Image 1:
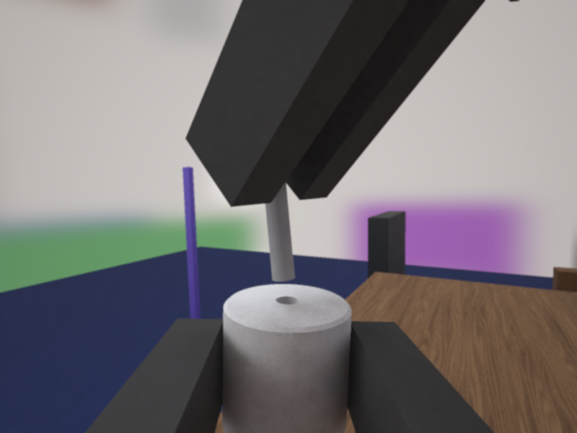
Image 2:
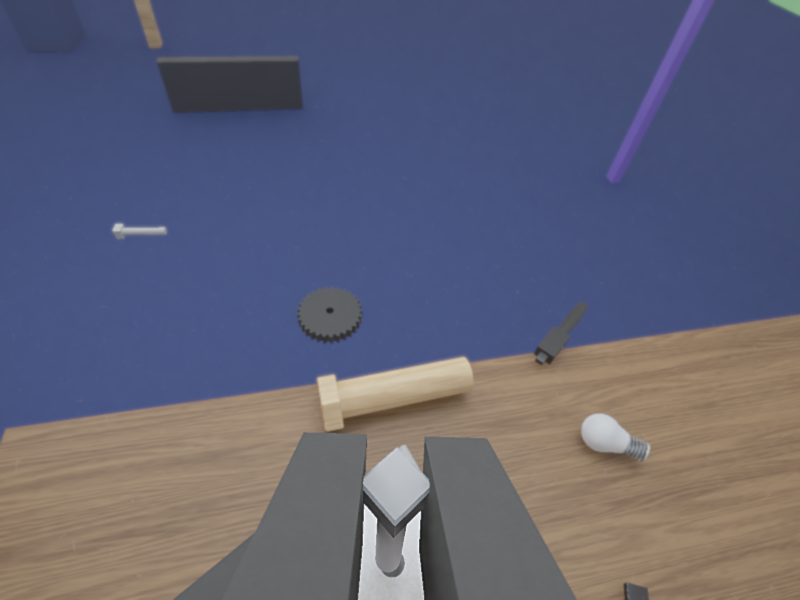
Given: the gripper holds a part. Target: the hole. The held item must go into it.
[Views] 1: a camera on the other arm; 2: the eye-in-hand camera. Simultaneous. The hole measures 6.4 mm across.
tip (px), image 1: [283, 278]
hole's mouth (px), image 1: [287, 300]
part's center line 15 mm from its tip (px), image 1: [278, 223]
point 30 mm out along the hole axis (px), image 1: [290, 190]
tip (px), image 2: [387, 558]
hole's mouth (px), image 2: [392, 562]
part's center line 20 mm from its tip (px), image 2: [391, 529]
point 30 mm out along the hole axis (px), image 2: [406, 539]
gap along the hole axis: 0.6 cm
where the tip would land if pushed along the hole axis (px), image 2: [385, 562]
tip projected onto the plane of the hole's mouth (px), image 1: [283, 301]
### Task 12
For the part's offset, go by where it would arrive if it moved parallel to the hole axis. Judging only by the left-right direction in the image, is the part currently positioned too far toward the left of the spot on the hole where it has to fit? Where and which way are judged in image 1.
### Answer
Yes
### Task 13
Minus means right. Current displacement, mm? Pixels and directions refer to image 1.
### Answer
1 mm
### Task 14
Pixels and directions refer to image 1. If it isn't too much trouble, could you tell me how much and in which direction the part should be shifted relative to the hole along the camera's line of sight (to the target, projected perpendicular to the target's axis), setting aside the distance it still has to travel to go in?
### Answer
1 mm away from the camera
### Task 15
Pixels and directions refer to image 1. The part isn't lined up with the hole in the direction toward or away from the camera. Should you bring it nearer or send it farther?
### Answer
Farther
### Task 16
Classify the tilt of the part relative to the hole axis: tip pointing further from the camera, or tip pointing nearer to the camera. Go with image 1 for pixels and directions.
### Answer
nearer
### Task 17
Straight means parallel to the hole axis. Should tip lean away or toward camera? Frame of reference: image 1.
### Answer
away
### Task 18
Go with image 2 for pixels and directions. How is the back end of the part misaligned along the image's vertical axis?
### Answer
Tilted up
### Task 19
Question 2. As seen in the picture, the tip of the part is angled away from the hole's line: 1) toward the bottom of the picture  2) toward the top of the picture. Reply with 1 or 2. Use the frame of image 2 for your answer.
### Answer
1
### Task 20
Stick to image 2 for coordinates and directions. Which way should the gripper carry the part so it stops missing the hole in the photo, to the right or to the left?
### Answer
It should carry it to the right.
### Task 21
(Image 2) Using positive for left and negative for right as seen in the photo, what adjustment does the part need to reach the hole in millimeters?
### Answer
-2 mm
